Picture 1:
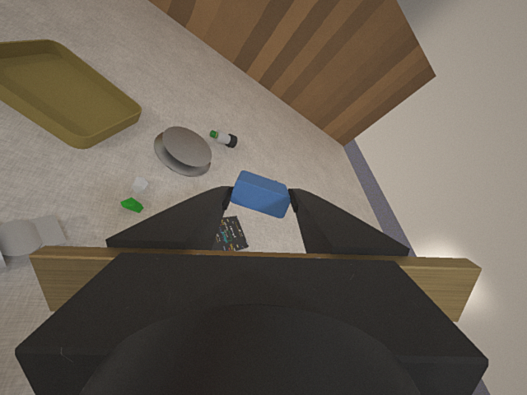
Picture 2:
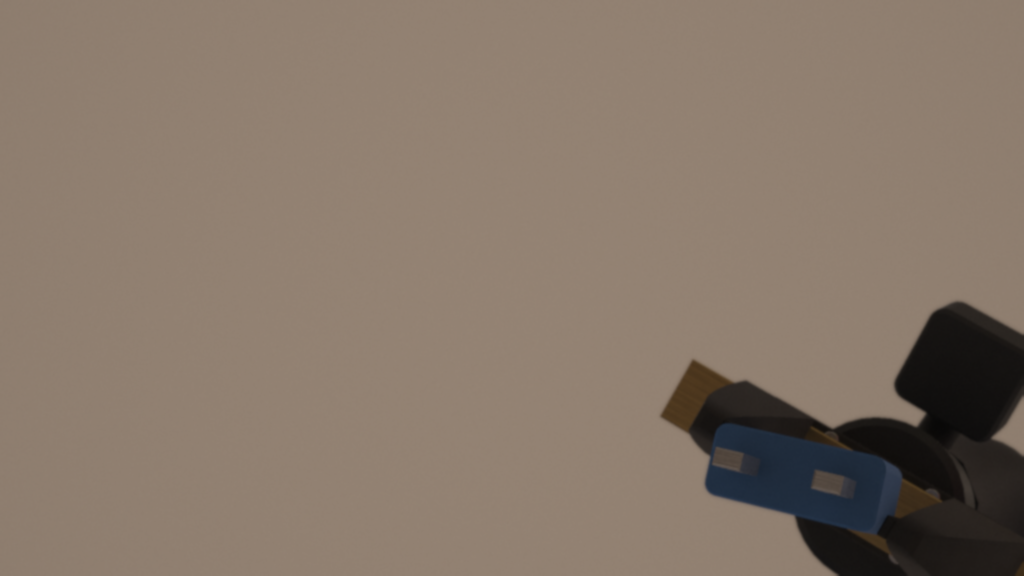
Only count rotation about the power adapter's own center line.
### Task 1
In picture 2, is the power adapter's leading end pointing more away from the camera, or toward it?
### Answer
toward
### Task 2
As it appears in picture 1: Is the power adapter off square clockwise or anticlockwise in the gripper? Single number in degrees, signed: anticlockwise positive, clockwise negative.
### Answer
-18
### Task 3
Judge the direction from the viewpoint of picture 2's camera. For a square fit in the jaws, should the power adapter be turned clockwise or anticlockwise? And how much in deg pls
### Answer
18 deg clockwise
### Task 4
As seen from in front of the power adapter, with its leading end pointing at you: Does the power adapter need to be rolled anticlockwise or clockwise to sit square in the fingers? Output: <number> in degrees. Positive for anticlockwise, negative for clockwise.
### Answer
-18
